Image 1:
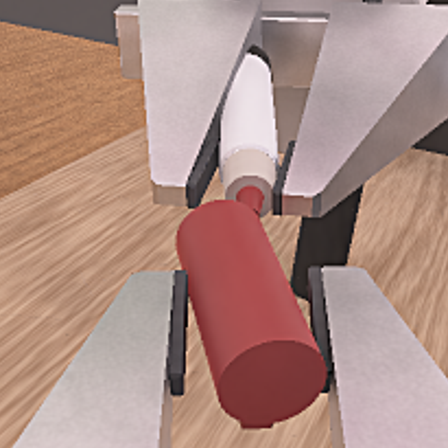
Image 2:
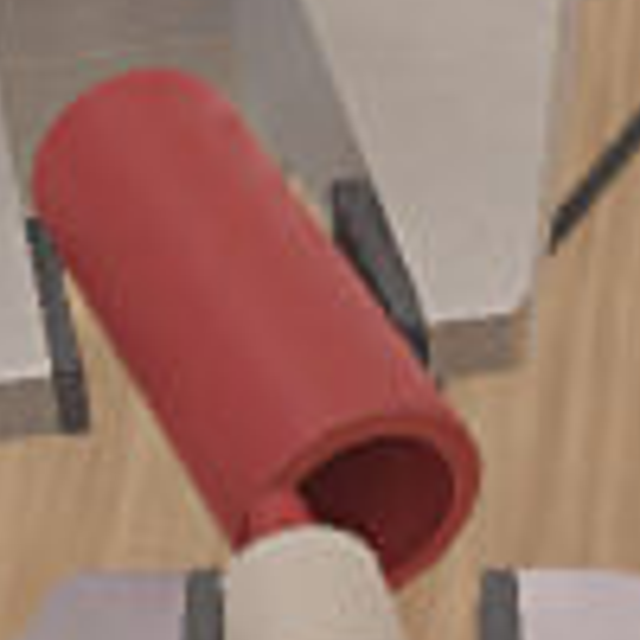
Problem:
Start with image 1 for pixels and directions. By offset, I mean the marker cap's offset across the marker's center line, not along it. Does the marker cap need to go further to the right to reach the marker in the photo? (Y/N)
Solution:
Y
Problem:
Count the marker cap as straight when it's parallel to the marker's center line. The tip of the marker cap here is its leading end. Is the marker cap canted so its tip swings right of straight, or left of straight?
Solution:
Left
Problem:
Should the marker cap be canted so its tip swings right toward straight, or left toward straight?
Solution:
Right
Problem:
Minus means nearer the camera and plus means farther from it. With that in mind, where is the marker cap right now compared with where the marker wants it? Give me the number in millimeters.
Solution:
+3 mm
